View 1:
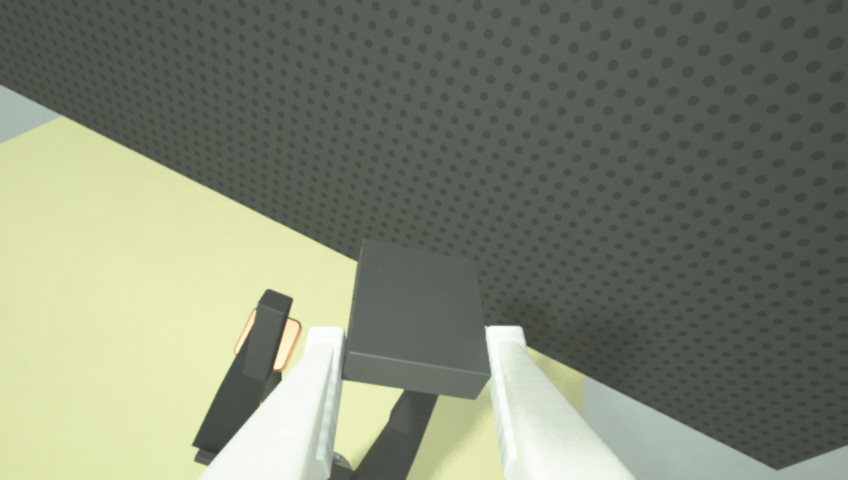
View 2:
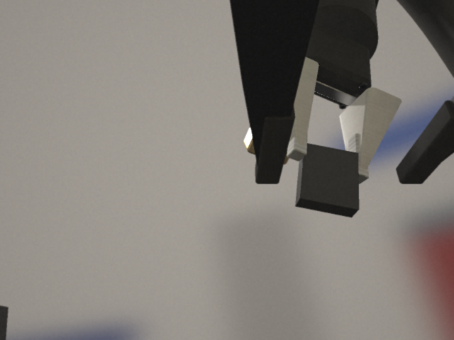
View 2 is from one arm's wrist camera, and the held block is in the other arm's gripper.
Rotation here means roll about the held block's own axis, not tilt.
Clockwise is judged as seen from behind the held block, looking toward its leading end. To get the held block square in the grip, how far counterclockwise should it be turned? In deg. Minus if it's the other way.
+16
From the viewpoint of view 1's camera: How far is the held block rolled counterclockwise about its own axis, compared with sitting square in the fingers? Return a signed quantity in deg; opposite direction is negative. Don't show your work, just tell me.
-16
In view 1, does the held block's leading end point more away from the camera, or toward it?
away
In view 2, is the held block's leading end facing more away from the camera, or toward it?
toward
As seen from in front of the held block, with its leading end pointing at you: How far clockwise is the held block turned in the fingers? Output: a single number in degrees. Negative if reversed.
-16
